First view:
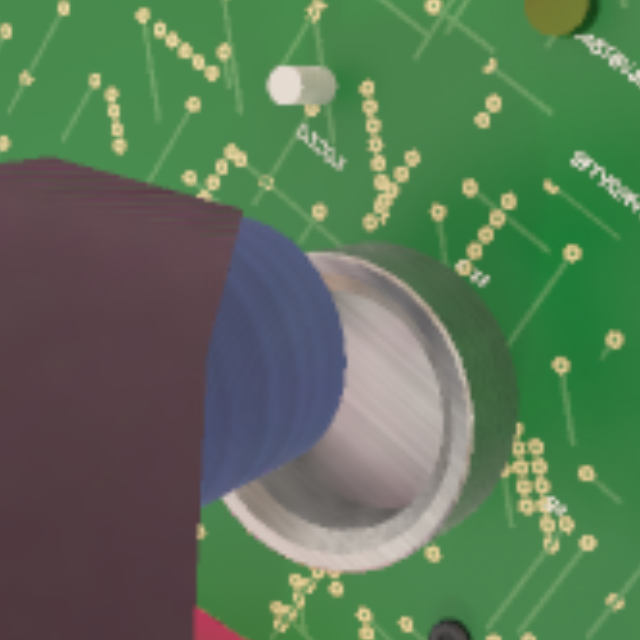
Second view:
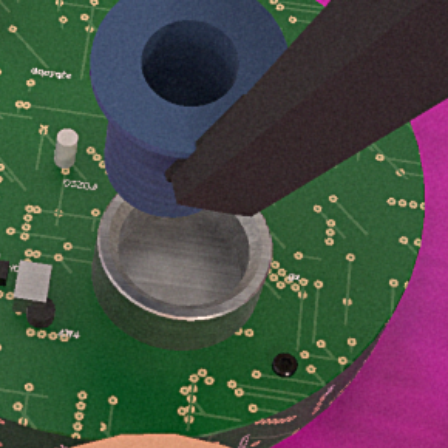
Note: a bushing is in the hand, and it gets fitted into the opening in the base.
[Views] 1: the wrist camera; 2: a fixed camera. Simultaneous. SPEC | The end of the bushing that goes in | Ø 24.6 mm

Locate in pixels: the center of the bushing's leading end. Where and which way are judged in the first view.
(240, 341)

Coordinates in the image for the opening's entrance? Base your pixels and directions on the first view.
(324, 414)

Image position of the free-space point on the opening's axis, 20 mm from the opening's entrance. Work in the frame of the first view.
(218, 455)

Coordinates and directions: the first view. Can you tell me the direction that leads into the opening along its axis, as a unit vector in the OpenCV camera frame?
[0.43, -0.07, 0.90]

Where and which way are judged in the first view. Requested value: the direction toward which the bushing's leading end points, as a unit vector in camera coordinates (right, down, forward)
[0.51, -0.17, 0.84]

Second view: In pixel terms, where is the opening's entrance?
(185, 242)

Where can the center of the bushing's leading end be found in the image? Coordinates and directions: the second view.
(169, 157)

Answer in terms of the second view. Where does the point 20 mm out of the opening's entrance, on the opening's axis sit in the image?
(201, 183)

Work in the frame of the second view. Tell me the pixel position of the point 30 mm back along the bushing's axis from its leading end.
(187, 73)

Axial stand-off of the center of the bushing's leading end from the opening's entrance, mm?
15 mm

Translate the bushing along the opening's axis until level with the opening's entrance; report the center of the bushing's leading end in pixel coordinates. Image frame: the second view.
(158, 203)

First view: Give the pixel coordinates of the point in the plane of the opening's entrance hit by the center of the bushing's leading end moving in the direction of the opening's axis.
(320, 320)

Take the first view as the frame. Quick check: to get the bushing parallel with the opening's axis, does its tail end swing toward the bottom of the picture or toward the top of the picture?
up

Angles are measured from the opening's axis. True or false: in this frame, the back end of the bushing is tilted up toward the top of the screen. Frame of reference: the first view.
False

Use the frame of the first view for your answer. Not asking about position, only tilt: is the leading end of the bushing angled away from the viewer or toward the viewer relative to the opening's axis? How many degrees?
toward, 7°

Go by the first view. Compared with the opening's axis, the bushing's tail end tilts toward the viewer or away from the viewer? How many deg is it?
away, 7°

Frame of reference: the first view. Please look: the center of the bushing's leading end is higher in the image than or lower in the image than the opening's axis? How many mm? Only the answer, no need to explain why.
higher, 9 mm

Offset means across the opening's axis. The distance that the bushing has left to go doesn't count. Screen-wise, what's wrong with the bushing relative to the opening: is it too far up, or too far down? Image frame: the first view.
It's too far up on the screen.
